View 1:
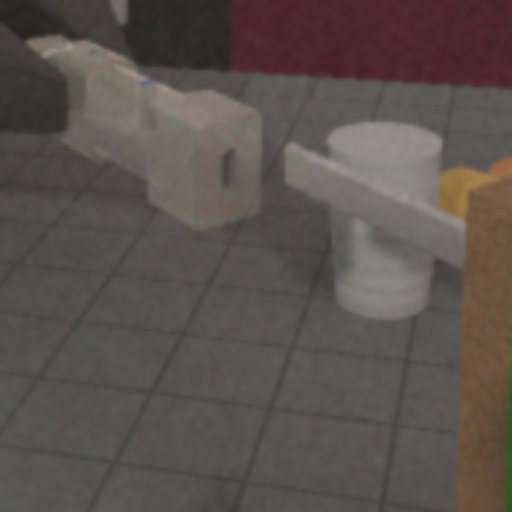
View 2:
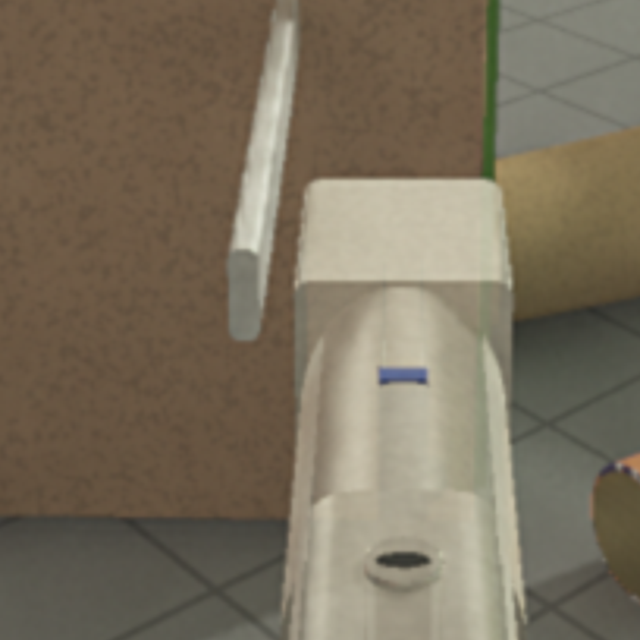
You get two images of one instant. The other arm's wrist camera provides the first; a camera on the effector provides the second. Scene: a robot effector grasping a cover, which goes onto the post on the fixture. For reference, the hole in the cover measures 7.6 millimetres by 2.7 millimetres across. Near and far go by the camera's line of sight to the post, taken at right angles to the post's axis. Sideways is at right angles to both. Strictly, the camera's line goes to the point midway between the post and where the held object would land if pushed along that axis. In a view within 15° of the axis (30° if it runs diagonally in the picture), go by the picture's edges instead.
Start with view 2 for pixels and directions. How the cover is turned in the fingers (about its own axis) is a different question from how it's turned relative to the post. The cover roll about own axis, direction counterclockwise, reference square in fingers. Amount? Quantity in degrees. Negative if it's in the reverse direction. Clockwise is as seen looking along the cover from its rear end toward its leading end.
0.0
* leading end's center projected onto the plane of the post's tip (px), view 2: (403, 288)
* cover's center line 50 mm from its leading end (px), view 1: (79, 94)
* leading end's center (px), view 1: (229, 171)
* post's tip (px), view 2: (244, 294)
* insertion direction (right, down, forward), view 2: [0.00, -0.27, 0.96]
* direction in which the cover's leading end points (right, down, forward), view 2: [0.00, -0.27, 0.96]
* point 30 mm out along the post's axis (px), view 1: (189, 115)
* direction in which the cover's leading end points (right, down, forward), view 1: [0.54, 0.17, -0.82]
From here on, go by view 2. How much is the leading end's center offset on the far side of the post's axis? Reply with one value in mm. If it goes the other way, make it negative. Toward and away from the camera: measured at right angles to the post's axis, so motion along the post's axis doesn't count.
-1.4
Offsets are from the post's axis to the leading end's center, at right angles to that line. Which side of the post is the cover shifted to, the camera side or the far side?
The camera side, 1.4 mm.
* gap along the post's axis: 1.7 mm
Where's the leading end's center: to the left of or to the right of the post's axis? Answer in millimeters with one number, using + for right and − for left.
11.0
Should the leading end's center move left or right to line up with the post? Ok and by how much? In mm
left, 11.0 mm
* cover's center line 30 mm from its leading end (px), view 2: (403, 569)
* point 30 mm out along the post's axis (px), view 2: (201, 558)
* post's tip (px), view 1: (290, 163)
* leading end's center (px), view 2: (403, 300)
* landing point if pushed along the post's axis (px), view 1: (235, 174)
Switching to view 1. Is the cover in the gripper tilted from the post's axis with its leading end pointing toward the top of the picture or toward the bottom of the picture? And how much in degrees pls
0.0 degrees
